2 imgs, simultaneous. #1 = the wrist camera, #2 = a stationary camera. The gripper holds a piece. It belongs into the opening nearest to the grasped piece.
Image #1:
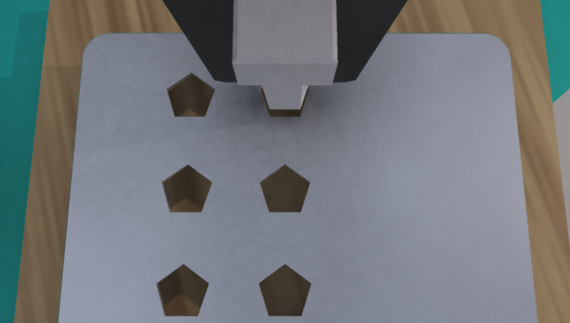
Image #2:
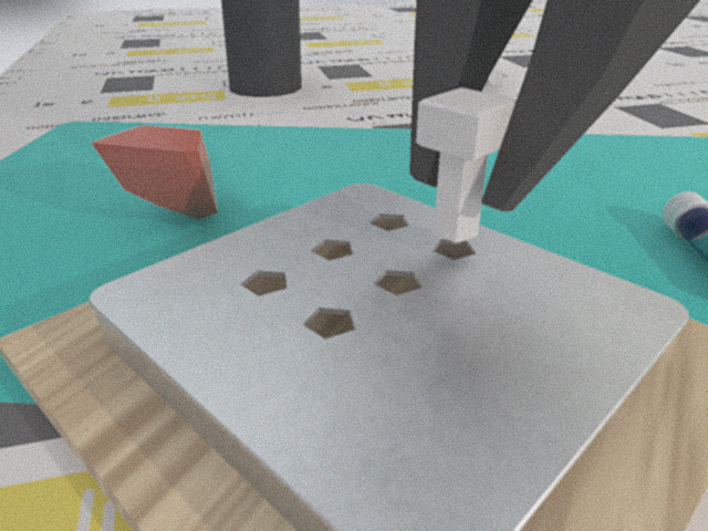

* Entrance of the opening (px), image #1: x=285, y=96
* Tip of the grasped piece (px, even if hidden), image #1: x=285, y=90
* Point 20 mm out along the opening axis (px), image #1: x=285, y=71
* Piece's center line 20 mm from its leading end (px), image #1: x=285, y=63
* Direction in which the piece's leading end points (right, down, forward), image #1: [0.00, 0.20, 0.98]
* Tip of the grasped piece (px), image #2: x=455, y=233
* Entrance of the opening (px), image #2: x=453, y=248
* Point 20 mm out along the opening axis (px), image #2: x=459, y=195
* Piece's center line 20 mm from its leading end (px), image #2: x=461, y=178
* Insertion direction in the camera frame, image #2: [0.00, 0.85, 0.52]
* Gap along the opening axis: 6 mm
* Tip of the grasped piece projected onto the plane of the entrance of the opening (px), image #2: x=453, y=248
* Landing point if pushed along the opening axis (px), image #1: x=285, y=97
